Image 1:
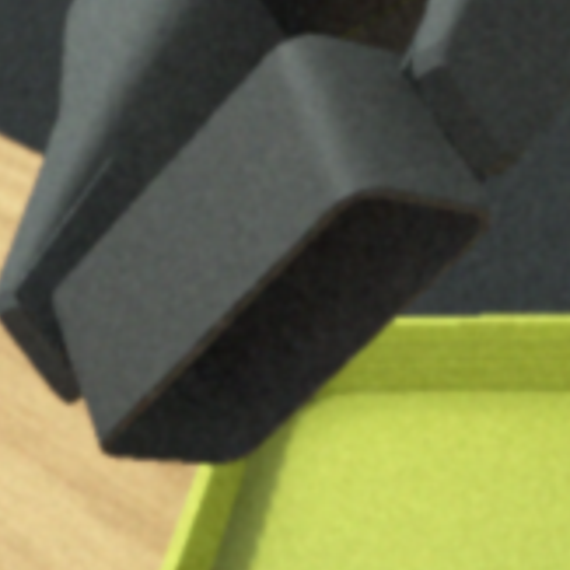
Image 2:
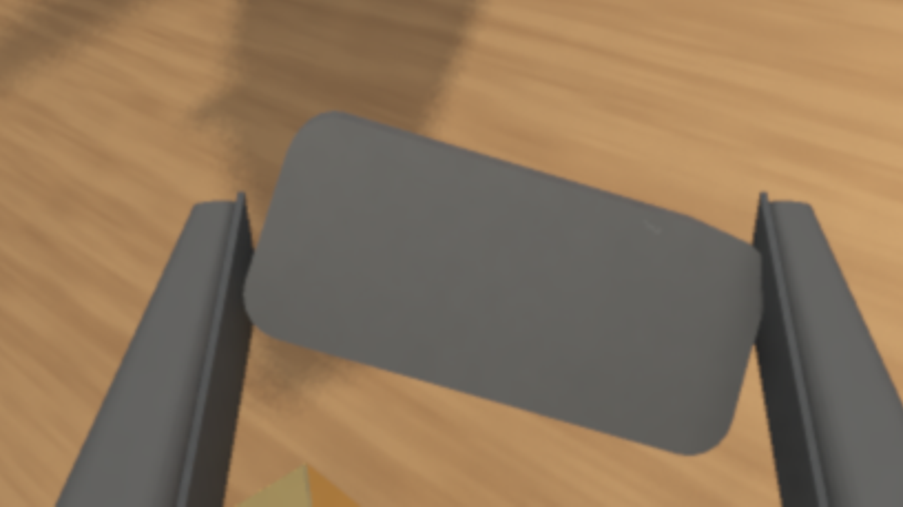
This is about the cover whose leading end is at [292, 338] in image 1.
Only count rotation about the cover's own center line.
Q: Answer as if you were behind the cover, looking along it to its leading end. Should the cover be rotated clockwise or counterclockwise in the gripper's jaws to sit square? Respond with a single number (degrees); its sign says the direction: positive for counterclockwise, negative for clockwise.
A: 17

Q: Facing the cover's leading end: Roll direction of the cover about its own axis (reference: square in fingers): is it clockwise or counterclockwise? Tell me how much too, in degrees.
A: counterclockwise, 17 degrees

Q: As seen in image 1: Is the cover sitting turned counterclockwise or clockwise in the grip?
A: counterclockwise

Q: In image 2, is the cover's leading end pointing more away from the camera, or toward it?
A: away

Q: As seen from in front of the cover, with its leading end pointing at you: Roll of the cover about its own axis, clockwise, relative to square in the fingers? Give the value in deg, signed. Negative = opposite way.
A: -17
